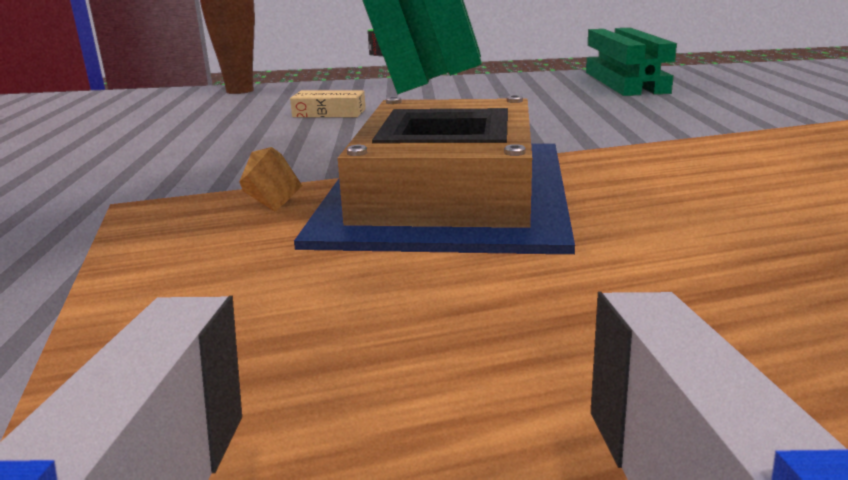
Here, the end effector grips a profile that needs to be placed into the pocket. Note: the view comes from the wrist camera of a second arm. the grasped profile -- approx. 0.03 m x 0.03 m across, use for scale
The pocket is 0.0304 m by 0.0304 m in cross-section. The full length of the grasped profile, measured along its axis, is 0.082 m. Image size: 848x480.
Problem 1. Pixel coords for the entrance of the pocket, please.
(444, 122)

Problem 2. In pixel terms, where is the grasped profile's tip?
(440, 72)

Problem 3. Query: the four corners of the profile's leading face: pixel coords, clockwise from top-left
(405, 79), (480, 52), (481, 64), (397, 94)

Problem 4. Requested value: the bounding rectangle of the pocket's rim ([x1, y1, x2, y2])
[398, 113, 486, 133]

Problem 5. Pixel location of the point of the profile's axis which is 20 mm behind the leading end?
(421, 17)

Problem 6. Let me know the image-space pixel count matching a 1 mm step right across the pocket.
2.7

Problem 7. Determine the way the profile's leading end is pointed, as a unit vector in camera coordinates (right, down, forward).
[0.34, 0.88, 0.34]

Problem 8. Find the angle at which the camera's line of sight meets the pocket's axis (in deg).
76 deg

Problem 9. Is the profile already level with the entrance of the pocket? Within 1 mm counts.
No

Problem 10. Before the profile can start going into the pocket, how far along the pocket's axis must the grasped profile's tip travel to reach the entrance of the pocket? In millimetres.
19.9 mm

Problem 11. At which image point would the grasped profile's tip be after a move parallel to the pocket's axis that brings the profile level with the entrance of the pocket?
(442, 127)

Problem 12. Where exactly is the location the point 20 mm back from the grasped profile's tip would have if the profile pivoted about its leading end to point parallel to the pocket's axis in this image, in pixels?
(439, 13)

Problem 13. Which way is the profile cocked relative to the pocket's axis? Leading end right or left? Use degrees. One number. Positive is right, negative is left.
18

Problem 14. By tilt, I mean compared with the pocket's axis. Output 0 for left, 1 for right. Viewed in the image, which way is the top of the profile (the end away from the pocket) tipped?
0

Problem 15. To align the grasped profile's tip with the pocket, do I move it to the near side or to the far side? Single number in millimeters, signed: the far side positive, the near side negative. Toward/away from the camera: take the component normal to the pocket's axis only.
7.1

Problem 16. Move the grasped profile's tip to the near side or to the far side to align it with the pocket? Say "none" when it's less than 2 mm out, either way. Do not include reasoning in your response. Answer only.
Far side

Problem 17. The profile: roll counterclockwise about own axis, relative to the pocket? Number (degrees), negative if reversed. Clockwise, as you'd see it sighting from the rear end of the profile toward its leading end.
3

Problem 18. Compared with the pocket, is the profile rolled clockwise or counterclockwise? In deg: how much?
Counterclockwise, 3 deg

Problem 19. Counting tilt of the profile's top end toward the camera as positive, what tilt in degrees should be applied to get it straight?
2°
